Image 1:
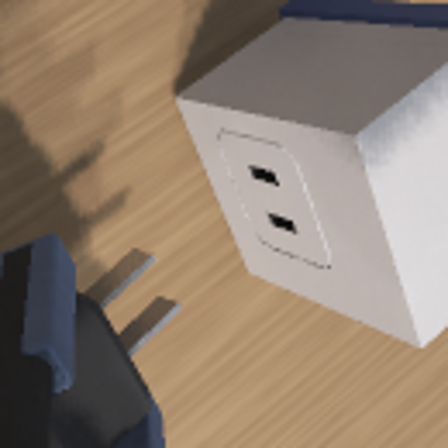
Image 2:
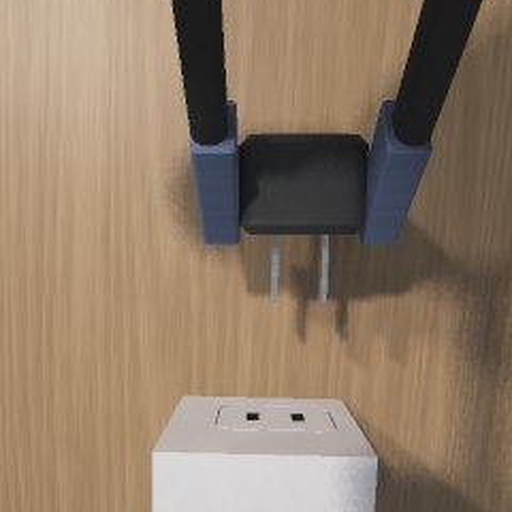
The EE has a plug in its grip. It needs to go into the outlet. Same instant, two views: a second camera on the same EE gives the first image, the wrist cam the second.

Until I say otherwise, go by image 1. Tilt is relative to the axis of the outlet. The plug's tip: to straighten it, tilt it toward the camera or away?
Toward, by 4°.

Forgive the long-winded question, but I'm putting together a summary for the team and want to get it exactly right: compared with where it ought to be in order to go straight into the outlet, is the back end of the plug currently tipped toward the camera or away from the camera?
Toward

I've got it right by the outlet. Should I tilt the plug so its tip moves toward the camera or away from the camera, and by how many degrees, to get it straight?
Tip toward the camera, 4°

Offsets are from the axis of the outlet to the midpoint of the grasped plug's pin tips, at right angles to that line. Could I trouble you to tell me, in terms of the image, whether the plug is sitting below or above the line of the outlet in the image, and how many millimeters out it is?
Above, 1.9 mm

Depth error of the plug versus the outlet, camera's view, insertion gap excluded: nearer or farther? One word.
nearer

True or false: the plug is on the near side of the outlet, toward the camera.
True

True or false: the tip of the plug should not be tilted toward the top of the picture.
True
